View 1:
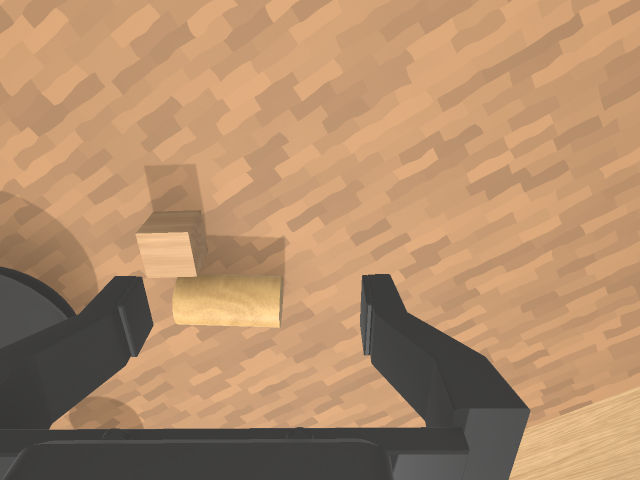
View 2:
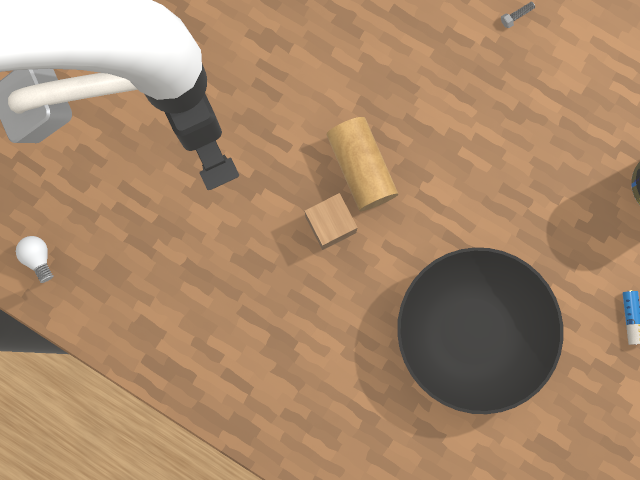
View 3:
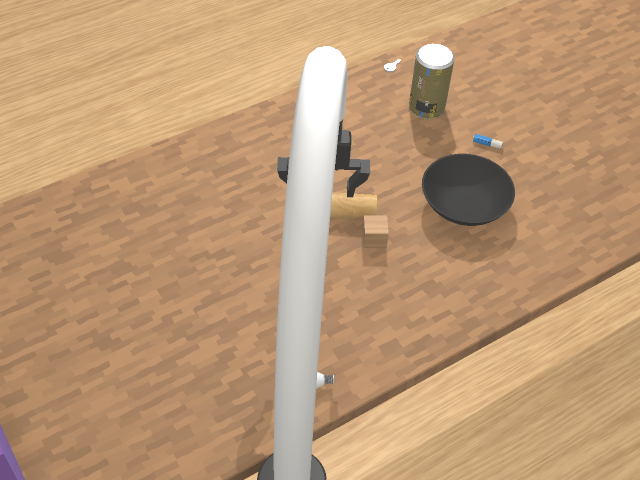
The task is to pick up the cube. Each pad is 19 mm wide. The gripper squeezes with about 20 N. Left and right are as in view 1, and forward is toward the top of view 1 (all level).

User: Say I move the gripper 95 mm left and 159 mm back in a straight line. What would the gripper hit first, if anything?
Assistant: Nothing
